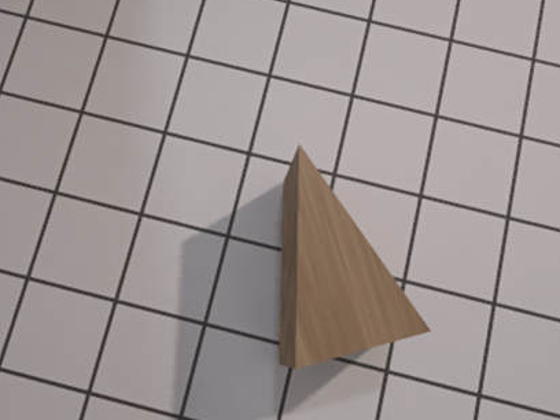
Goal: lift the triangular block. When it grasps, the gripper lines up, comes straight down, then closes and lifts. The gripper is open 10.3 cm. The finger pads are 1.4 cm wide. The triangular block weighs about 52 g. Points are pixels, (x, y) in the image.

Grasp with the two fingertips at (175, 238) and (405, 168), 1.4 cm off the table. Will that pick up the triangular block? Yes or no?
Yes
